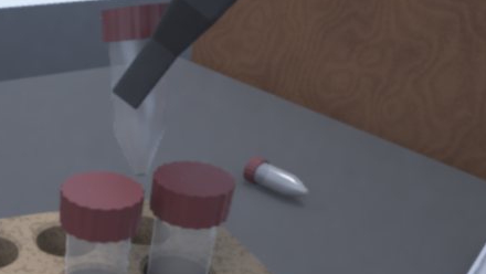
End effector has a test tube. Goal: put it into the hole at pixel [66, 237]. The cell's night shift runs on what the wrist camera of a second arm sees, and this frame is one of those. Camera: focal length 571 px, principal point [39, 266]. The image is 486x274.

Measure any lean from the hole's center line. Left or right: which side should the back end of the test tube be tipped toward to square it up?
Right
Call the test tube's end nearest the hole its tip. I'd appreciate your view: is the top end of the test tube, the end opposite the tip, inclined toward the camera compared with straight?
No
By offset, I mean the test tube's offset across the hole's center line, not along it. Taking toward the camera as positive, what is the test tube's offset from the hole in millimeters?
-31.6 mm
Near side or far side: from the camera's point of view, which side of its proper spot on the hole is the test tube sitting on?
Far side
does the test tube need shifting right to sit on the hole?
no
